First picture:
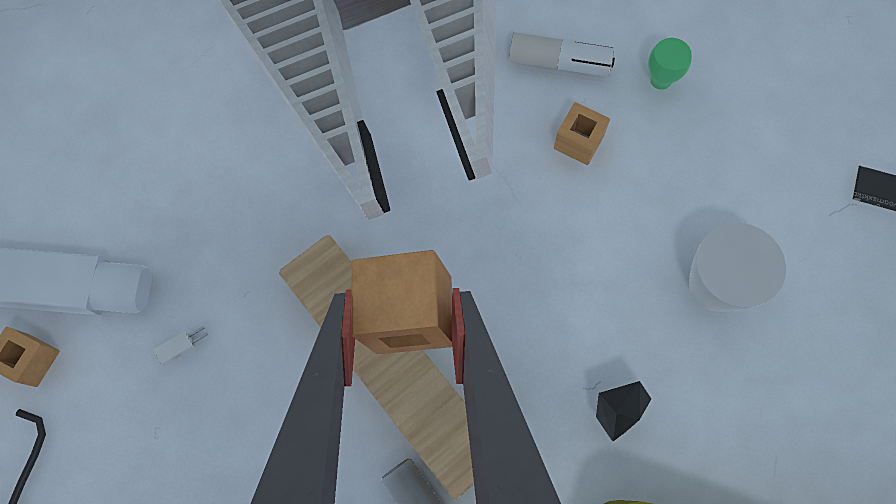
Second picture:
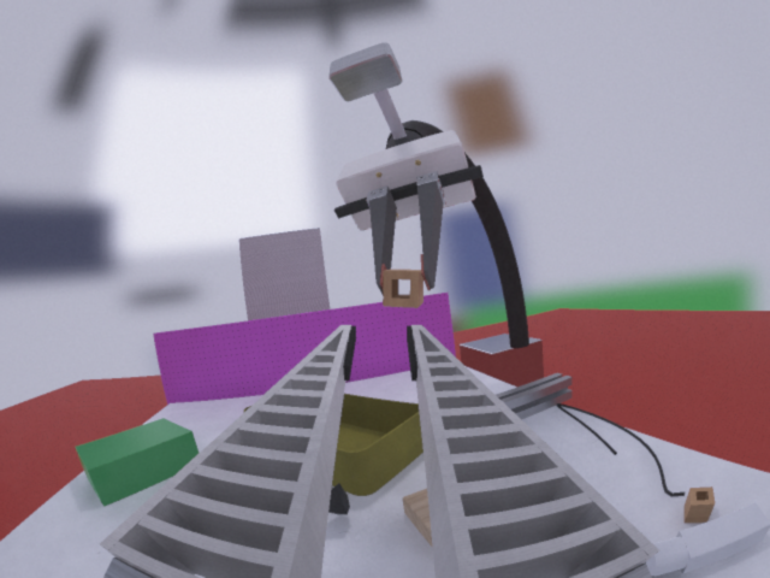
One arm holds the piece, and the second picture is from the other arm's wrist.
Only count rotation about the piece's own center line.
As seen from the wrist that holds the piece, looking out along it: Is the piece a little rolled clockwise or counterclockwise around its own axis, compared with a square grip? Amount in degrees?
Counterclockwise, 15.0°
